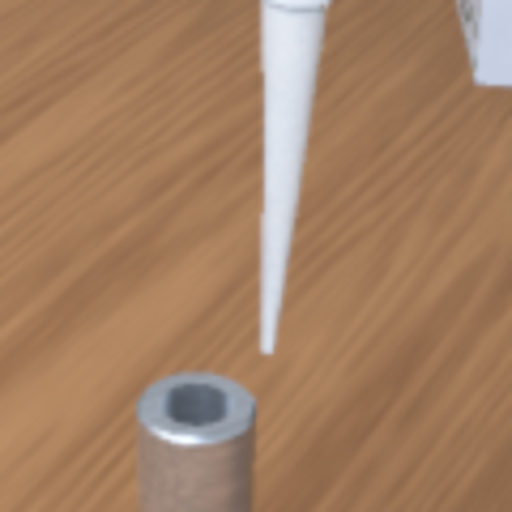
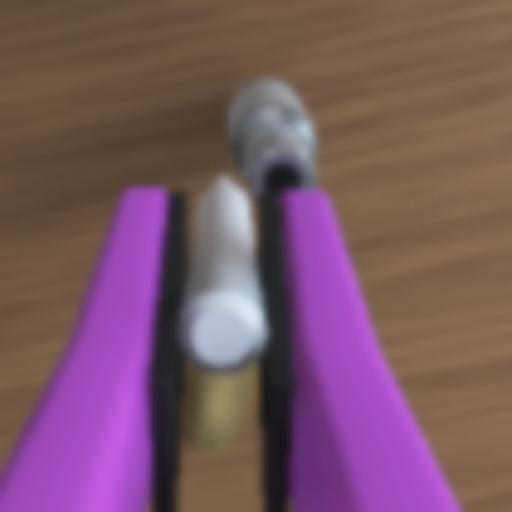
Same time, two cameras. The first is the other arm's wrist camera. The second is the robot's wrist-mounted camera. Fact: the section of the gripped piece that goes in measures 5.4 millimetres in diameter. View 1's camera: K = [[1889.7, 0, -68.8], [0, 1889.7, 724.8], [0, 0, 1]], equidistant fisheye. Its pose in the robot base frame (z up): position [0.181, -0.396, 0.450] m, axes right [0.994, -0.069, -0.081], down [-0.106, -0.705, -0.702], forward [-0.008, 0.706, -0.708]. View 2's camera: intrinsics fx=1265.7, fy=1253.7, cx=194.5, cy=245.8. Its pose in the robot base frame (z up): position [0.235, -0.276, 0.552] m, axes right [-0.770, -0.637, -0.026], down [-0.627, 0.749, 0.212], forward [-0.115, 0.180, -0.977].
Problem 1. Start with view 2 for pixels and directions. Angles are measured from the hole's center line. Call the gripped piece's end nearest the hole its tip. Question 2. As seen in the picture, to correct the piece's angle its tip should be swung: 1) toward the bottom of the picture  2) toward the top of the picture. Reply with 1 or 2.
2

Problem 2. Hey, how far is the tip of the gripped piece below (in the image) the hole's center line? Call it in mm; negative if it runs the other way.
-1

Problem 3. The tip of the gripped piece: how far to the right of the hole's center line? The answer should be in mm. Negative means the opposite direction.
-10

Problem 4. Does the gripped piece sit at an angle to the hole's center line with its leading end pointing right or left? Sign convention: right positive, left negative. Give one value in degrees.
-0.2
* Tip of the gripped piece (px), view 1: (268, 349)
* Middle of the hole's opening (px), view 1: (196, 404)
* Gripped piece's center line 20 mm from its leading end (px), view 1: (283, 168)
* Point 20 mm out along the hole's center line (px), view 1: (197, 217)
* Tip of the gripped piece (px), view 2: (223, 178)
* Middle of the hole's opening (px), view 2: (282, 181)
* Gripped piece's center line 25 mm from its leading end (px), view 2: (223, 195)
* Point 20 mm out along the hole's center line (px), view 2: (287, 203)
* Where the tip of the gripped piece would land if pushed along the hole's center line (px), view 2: (223, 176)
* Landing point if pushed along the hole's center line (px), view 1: (267, 364)

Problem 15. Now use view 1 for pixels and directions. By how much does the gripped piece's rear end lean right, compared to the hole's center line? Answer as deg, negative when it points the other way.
+2.5

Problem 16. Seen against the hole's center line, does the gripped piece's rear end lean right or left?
Right
